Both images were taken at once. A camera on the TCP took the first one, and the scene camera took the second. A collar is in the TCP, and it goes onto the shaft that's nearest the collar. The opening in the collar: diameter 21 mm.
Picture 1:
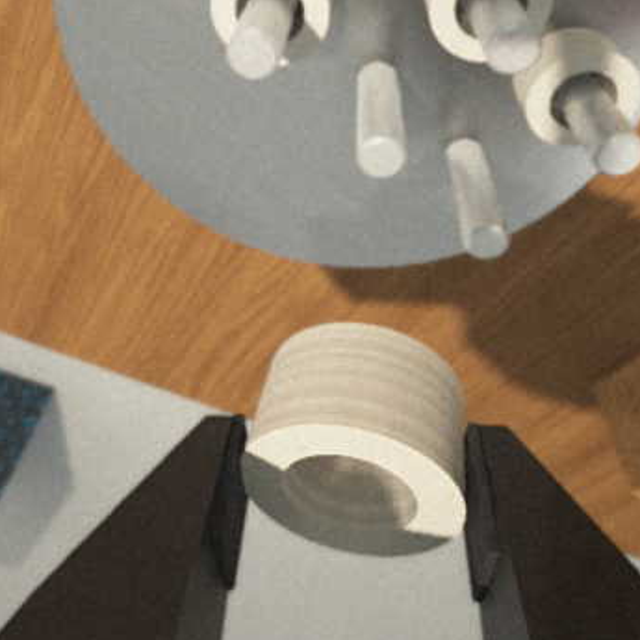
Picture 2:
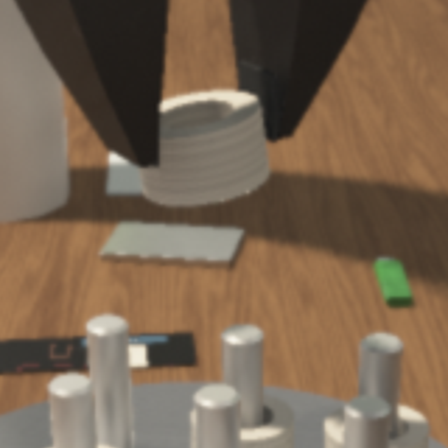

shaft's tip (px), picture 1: (381, 160)
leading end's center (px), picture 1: (364, 390)
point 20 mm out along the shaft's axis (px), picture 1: (383, 207)
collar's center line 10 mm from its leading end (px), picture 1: (356, 443)
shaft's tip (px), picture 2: (217, 393)
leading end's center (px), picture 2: (206, 181)
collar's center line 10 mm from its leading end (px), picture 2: (200, 144)
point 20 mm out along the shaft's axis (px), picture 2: (216, 330)
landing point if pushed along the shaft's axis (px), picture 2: (210, 401)
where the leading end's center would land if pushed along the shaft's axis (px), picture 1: (364, 170)
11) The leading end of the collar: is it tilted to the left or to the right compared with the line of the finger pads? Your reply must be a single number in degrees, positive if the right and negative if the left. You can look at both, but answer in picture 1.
8
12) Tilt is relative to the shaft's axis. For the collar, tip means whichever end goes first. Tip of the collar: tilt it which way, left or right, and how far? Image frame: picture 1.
8° to the left
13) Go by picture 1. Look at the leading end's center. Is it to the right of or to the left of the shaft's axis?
left
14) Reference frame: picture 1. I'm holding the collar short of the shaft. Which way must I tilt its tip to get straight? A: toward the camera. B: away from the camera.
A
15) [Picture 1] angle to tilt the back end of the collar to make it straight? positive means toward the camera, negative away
-3°
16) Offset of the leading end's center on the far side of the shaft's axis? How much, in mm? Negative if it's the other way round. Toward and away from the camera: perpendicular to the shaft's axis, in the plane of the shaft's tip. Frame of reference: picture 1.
3.4
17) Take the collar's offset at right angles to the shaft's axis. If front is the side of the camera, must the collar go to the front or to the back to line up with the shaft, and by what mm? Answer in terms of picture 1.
To the front, 3.4 mm.
